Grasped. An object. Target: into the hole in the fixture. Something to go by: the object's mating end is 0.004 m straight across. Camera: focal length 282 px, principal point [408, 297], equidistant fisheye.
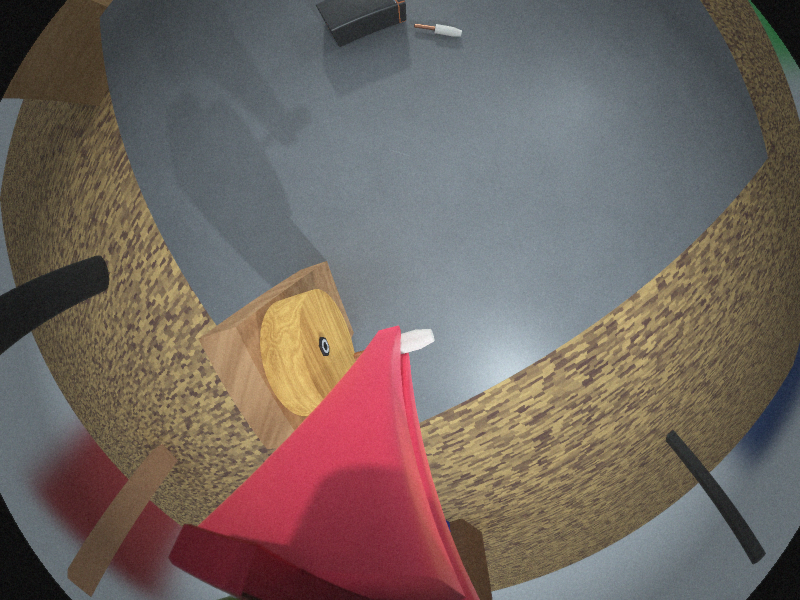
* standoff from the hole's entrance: 11.2 mm

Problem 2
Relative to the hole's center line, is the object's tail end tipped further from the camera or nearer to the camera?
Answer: nearer

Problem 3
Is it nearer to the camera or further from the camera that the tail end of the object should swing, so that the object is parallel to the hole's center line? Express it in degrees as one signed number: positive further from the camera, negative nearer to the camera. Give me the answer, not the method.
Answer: 6
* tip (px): [355, 356]
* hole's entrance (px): [325, 346]

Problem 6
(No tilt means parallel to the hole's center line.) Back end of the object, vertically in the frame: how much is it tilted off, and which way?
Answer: 2°, up

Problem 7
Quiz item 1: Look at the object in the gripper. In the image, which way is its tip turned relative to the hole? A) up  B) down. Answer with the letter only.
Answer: B

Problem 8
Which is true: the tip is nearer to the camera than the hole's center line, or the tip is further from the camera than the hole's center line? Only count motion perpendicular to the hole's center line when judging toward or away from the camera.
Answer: further

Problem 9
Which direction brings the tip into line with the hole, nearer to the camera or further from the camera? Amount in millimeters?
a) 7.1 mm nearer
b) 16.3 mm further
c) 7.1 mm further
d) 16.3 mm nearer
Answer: a
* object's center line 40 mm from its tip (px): [432, 335]
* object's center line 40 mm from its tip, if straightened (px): [433, 337]
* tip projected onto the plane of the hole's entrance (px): [335, 361]
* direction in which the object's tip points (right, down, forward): [-0.93, 0.30, 0.20]
